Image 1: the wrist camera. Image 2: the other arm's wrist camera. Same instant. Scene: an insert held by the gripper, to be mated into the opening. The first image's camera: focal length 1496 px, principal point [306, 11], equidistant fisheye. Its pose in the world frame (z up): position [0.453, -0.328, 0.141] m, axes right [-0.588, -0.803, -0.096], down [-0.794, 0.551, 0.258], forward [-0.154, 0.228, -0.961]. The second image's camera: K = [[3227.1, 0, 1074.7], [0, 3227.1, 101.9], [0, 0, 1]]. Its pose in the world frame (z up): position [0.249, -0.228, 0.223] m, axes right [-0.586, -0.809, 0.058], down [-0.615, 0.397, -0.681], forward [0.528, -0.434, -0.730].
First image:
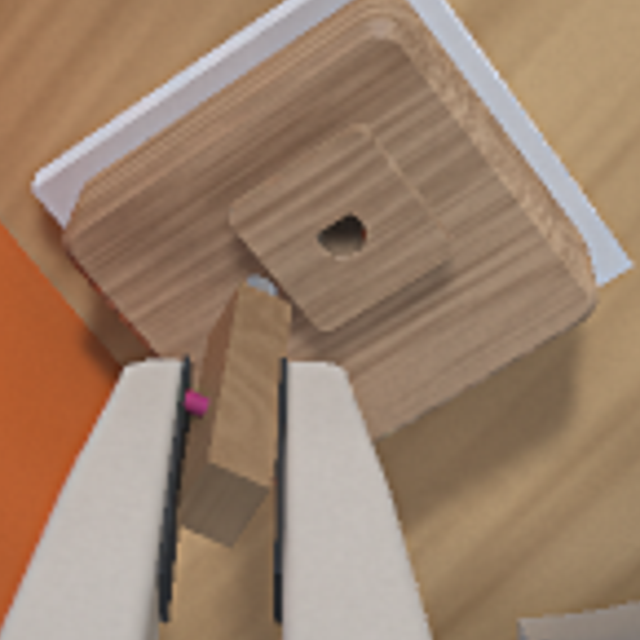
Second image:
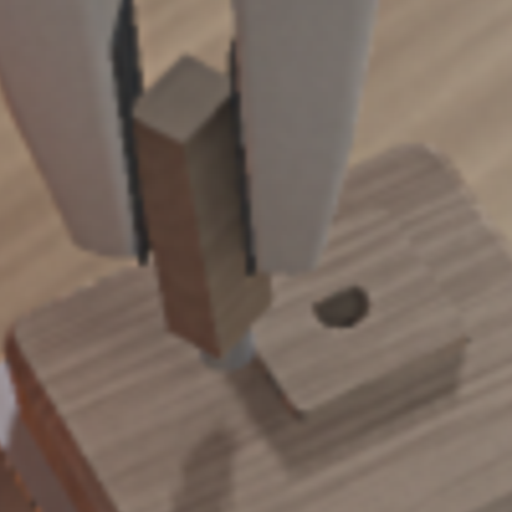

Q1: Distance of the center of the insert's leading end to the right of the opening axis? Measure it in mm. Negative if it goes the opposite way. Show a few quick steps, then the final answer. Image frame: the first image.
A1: Leading end at [254, 294], opening at [341, 235]
Gap along the axis ≈ 1.0 mm
Pushed straight in, it lands at [255, 289]
Its miss has a component of 79.9 px to the left
Scale that way ≈ 10.74 px/mm
Offset = 79.9 / 10.74 = 7.4 mm
Final answer: -7.4

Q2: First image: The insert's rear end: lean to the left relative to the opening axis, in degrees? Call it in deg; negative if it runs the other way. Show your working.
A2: Leading end at [254, 294]
30 mm back along its center line: [223, 486]
If it were straight, that would be at [223, 486]
The difference has a component of 0.0 px to the right
At about 13.14 px/mm, that's 0.0 / 13.14 = 0.0 mm
Its rear end leans asin(0.0 / 30) = 0° that way
Final answer: 0

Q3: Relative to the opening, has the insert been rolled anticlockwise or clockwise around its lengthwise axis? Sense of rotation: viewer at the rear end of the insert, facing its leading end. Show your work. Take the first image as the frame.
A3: Across its leading end, its midline runs from [237, 286] to [270, 302]
Matched to the opening, that would run from [243, 281] to [265, 307]
So it's rolled about 26° anticlockwise
Final answer: Anticlockwise

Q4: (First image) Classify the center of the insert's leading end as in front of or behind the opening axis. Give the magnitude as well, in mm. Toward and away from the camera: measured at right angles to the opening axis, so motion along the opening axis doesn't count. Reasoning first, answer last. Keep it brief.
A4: The first image: leading end at [254, 294], opening at [341, 235]
The second image: leading end at [227, 350], opening at [341, 305]
Let g be the gap along the axis, d the offset away from the first image's camera, and s the offset to the right in the first image
s ≈ -7.4 mm
In the first image it looks 6.1 mm out along the axis: 0.46 g + 0.89 d + 0.05 s = 6.1
In the second image it looks -2.5 mm out along the axis: 0.58 g - 0.76 d - 0.28 s = -2.5
Solving: g = 1.0 mm, d = 6.8 mm
Final answer: 6.8 mm behind
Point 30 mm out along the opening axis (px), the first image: [330, 418]
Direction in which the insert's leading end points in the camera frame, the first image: [0.05, -0.32, 0.95]
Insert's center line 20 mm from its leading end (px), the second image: [201, 200]
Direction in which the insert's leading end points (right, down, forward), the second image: [-0.11, 0.63, 0.77]
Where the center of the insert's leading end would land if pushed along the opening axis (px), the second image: [228, 358]

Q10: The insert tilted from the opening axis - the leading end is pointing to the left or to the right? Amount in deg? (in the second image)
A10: 0°

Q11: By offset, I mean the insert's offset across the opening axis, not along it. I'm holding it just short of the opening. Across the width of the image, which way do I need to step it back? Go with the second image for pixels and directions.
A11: To the right.

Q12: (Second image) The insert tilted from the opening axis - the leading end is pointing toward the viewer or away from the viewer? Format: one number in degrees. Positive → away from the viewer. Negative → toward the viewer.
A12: 0
